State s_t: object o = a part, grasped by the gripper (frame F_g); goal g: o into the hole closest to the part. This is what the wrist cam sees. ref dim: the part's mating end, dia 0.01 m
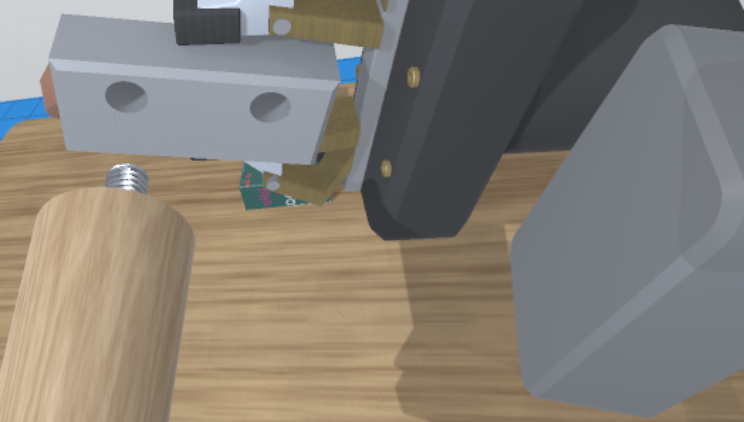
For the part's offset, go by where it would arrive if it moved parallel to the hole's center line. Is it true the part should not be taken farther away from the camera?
Yes
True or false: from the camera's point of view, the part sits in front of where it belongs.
False
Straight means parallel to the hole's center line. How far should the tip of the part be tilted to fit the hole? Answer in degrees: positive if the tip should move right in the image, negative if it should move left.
-2°
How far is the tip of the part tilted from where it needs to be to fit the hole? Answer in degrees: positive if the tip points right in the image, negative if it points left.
+2°
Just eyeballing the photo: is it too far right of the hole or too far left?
It's too far right.
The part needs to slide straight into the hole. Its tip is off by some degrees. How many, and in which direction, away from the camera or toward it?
2 degrees, away from the camera.
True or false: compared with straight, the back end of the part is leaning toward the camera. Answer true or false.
true
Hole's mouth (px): (126, 97)
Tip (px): (128, 176)
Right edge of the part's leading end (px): (149, 180)
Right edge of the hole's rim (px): (147, 101)
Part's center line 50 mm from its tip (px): (88, 387)
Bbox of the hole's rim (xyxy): [105, 81, 147, 113]
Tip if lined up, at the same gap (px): (115, 169)
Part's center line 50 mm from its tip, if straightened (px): (99, 391)
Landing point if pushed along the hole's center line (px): (138, 105)
